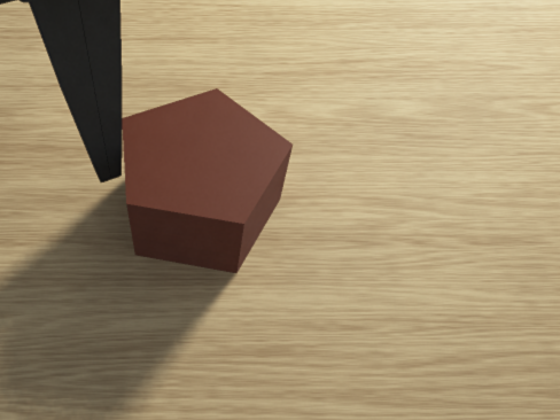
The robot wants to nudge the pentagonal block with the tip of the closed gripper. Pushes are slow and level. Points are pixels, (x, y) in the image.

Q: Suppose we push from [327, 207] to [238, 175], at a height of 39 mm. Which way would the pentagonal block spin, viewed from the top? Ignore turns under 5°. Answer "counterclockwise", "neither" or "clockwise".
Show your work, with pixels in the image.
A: In the image, it goes mostly left.
The center of mass is at [199, 181]. Projected to the push's height, it's at [200, 159].
The push's line passes through the center of mass.
Pushing left, through the center of mass, slides it with almost no turn.
Answer: neither
